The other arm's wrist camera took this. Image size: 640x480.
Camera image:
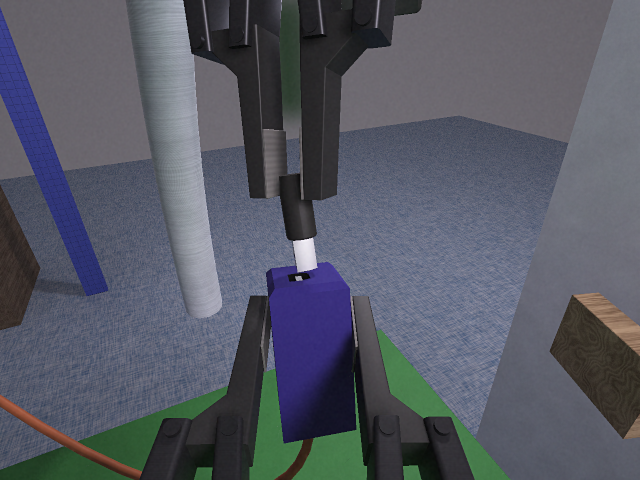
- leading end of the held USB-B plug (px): (306, 268)
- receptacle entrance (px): (298, 276)
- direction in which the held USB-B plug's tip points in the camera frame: [0.14, 0.97, 0.22]
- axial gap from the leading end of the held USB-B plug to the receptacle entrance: 2.3 mm
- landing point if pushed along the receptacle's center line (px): (307, 274)
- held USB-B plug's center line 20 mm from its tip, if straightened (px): (302, 213)
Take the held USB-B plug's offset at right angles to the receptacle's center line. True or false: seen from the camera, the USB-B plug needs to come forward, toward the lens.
True
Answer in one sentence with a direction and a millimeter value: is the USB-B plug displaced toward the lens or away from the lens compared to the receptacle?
It is displaced 2.3 mm away from the lens.
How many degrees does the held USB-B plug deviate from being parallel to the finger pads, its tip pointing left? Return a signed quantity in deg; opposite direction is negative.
-7
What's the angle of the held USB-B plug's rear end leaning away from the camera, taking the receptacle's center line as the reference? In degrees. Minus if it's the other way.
+1
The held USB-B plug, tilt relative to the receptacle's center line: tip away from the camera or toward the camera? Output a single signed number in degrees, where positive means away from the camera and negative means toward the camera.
-1
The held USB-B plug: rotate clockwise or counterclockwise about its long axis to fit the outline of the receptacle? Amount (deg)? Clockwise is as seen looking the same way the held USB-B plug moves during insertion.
1 degree counterclockwise
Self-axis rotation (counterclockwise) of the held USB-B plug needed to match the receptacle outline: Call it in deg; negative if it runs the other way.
+1
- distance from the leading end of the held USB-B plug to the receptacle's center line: 3.8 mm
